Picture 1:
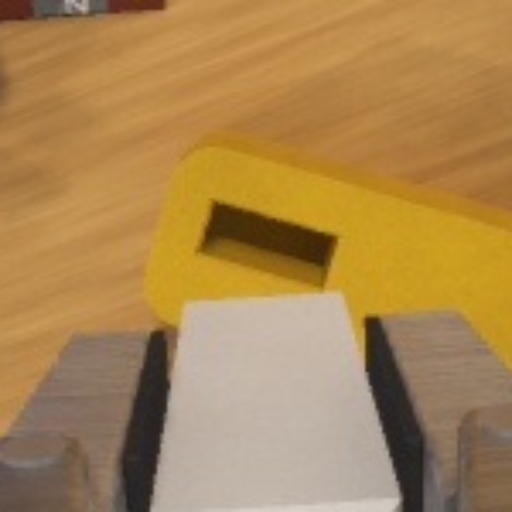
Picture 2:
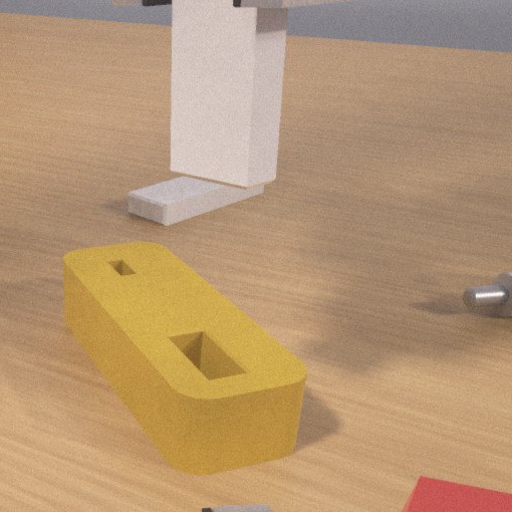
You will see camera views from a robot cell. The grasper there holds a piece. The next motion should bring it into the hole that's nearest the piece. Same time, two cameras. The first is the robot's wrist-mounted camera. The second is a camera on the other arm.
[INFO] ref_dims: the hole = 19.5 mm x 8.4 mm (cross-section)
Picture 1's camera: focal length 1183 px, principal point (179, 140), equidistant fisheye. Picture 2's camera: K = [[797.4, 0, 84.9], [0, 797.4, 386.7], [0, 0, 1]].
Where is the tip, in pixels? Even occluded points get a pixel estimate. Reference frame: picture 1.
(264, 325)
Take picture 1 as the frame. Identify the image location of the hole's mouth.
(268, 246)
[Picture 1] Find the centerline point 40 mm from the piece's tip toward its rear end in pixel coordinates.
(273, 463)
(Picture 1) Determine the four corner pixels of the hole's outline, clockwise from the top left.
(213, 201), (339, 238), (323, 290), (198, 253)
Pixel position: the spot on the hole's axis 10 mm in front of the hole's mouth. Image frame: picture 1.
(265, 263)
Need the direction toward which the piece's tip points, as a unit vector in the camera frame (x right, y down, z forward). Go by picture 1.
[0.05, -0.15, 0.99]
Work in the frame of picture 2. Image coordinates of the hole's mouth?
(206, 352)
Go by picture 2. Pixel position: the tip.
(221, 179)
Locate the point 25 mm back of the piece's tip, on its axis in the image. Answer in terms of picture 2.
(227, 30)
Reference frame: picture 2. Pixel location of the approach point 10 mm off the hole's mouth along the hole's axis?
(210, 308)
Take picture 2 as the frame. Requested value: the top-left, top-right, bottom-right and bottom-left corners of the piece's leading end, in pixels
(176, 174), (198, 169), (268, 183), (246, 190)
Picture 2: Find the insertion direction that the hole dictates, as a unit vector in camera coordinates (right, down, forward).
[0.00, 0.85, 0.52]
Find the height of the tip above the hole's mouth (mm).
35 mm
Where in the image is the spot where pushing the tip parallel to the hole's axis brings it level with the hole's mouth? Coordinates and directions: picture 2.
(206, 348)
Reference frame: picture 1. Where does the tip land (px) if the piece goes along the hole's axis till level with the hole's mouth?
(276, 253)
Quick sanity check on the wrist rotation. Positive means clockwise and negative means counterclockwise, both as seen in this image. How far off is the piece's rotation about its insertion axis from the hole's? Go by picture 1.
-20°
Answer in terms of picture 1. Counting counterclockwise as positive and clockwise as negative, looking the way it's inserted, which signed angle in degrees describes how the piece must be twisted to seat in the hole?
-20°
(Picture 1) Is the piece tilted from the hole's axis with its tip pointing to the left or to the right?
left
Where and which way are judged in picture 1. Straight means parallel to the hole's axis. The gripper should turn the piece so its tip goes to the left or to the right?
So the tip goes to the right.
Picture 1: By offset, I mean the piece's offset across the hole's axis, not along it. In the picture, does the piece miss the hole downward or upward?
It misses downward in the picture.
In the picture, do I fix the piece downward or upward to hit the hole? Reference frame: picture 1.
Fix it upward in the picture.
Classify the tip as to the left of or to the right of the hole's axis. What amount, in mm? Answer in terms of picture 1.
right, 1 mm
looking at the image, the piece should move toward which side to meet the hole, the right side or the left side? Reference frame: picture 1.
the left side
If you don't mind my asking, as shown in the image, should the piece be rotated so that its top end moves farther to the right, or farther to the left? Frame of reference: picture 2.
Its top end should move 3° farther to the right.
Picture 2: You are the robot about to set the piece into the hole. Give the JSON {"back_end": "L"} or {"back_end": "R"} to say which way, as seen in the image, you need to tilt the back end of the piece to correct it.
{"back_end": "R"}
